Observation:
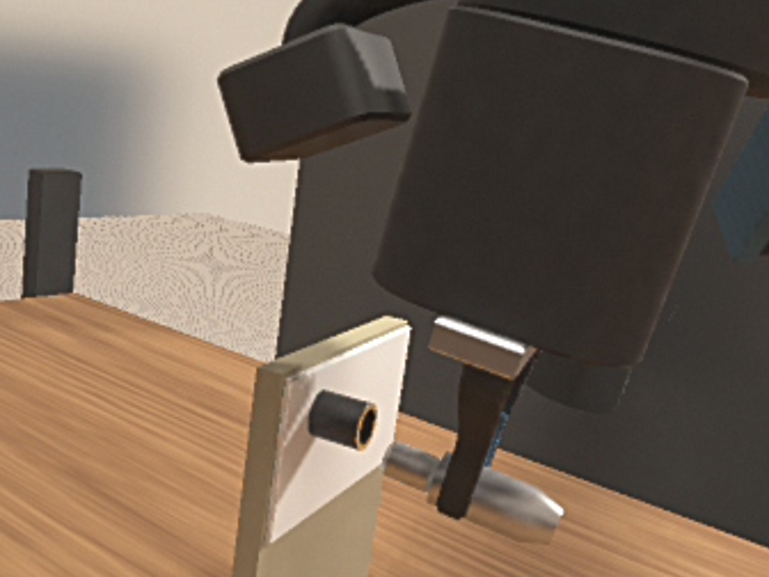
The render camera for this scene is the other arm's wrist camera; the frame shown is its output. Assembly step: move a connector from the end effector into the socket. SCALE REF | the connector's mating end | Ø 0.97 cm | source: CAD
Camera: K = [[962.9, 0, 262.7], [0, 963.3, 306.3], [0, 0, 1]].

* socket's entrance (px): (367, 427)
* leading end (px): (386, 455)
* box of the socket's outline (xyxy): [358, 408, 374, 445]
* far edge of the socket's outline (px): (373, 429)
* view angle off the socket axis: 70°
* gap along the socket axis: 12 mm
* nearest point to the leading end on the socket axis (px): (406, 438)
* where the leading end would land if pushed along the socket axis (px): (345, 443)

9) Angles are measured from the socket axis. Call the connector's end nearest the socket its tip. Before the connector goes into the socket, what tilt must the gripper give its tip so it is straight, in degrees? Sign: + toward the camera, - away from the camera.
-9°

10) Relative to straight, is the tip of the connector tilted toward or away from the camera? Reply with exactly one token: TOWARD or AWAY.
TOWARD

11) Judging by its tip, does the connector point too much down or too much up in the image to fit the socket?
up

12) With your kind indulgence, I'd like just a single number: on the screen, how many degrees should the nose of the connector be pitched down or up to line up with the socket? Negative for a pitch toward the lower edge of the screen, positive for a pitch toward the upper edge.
-6°

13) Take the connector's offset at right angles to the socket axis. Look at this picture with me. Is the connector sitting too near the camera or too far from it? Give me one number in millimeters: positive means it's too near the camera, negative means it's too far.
+13 mm
